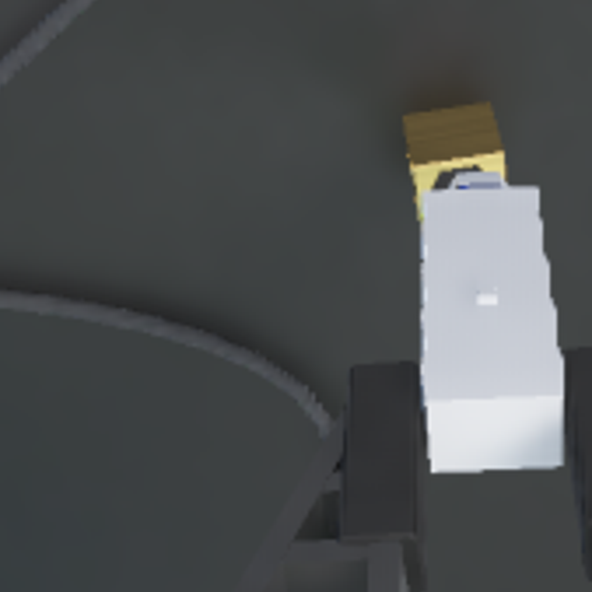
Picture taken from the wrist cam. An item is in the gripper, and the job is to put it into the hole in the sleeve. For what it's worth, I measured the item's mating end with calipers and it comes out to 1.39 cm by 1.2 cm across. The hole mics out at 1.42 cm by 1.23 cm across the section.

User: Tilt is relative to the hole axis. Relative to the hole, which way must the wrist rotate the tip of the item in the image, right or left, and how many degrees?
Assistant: Left, 5 degrees
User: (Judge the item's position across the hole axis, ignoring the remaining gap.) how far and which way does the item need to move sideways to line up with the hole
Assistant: 3 mm left
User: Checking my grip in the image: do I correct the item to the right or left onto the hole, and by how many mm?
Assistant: Left, 3 mm
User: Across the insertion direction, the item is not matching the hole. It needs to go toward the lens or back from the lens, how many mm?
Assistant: Back from the lens, 11 mm.
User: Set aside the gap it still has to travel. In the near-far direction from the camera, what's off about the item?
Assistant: It's too near the camera.
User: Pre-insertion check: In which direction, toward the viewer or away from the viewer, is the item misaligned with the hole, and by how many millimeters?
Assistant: Toward the viewer, 11 mm
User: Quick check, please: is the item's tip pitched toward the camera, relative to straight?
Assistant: No
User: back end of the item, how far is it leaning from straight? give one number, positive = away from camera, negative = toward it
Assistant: -8°
